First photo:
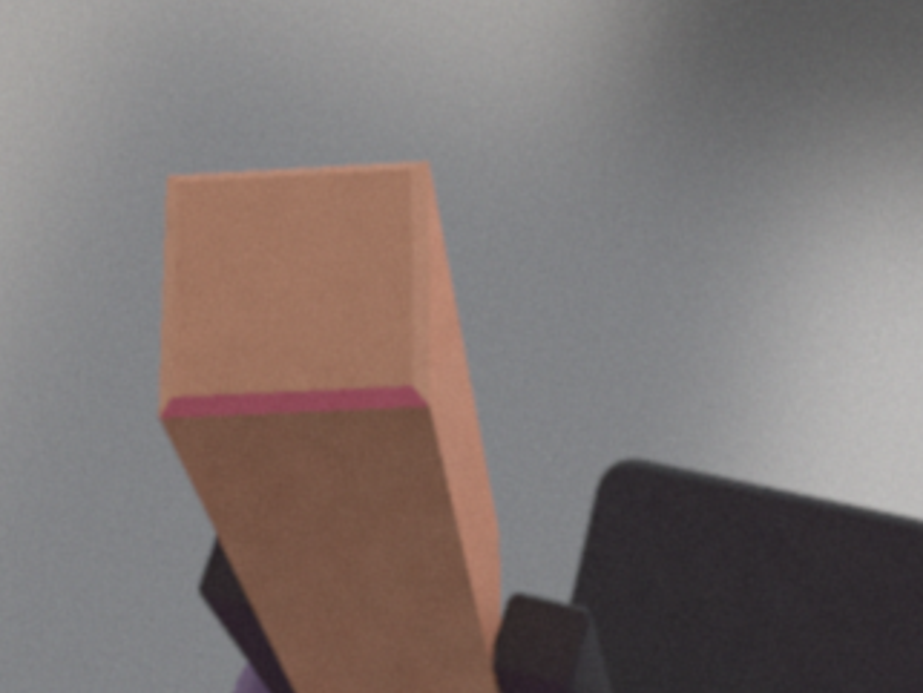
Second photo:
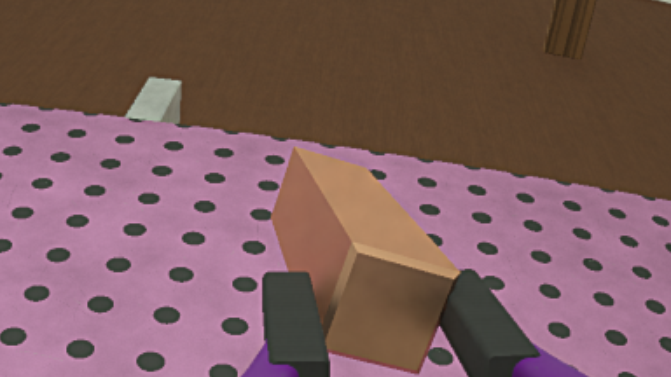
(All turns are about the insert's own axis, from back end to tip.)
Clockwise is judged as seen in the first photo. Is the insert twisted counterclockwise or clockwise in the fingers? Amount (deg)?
counterclockwise, 17°
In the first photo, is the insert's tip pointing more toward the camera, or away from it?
toward
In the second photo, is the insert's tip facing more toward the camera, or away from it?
away
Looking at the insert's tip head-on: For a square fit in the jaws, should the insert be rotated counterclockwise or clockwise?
clockwise
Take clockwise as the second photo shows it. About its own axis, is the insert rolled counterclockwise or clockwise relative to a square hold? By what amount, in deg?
clockwise, 17°
